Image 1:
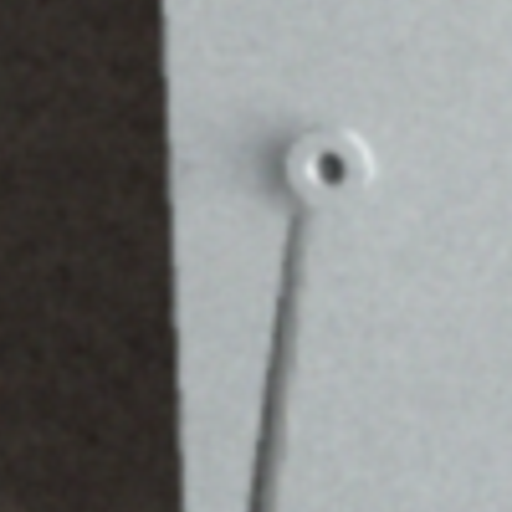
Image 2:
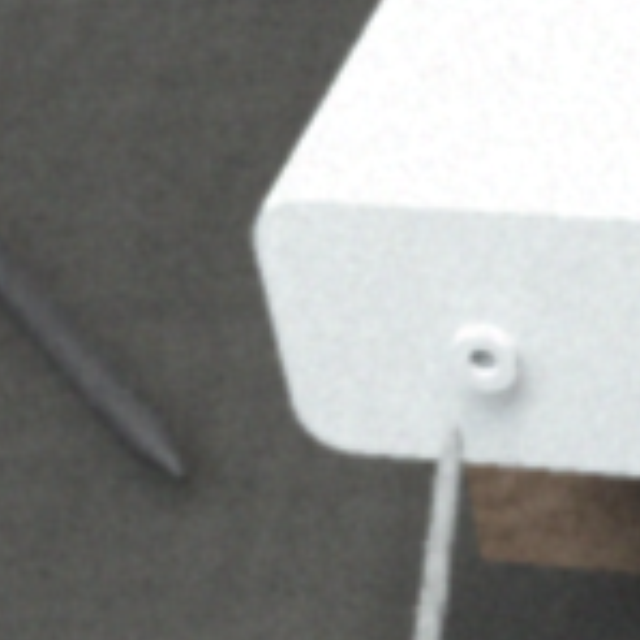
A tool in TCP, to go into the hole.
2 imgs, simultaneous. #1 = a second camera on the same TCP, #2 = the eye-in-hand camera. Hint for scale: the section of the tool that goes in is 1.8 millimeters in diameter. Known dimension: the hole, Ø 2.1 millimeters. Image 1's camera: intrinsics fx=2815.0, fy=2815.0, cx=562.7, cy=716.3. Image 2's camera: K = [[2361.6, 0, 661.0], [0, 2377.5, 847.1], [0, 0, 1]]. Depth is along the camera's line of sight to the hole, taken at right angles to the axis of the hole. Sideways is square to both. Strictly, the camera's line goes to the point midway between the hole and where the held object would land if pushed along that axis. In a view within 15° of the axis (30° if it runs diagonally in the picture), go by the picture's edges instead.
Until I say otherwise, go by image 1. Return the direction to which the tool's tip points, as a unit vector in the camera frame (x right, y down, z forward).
[0.00, -0.65, 0.76]

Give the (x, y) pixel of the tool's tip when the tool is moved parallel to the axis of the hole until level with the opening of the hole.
(328, 169)

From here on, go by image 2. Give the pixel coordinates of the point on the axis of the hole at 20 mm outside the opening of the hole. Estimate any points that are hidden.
(414, 518)

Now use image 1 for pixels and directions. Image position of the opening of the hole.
(327, 169)

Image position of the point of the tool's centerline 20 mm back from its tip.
(282, 368)

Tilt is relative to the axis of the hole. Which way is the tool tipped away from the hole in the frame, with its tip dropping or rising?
rising

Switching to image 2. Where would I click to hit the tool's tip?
(455, 424)

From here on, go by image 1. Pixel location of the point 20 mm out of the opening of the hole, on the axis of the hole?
(267, 258)

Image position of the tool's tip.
(304, 204)

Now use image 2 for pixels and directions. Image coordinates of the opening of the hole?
(483, 363)

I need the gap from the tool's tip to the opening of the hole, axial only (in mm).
8

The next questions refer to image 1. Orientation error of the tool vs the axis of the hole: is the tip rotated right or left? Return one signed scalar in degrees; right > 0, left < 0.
-6.7

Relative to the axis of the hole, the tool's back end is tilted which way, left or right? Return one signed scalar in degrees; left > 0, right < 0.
-6.7

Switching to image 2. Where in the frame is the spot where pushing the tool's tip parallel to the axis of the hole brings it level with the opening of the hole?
(482, 362)

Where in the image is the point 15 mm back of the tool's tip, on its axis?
(442, 526)

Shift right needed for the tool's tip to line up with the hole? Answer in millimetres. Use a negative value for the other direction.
0

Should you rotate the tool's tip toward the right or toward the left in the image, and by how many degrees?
Toward the right, 8.5°

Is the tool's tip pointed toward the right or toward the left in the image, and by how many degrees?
Toward the left, 8.5°
